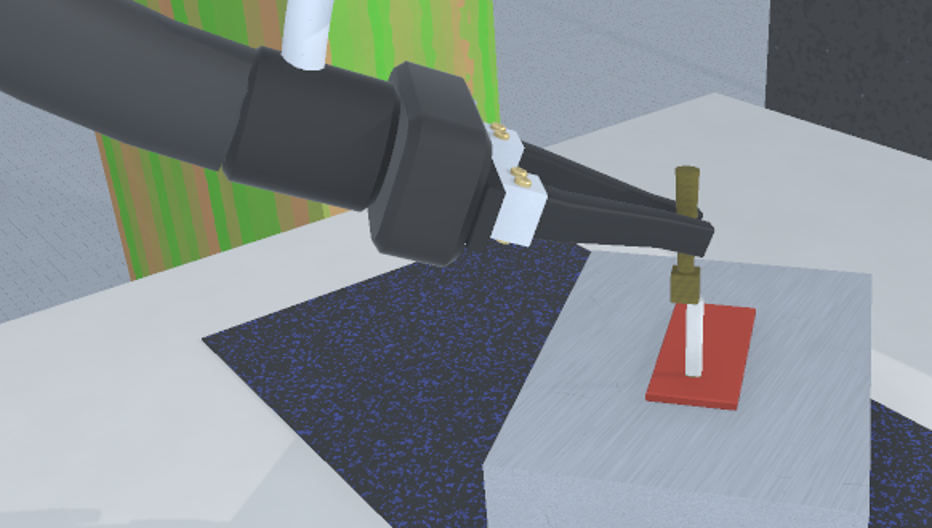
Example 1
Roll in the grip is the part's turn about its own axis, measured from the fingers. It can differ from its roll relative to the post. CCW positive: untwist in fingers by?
+24.3°
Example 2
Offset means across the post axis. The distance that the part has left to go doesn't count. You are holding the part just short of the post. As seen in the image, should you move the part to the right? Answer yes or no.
Yes
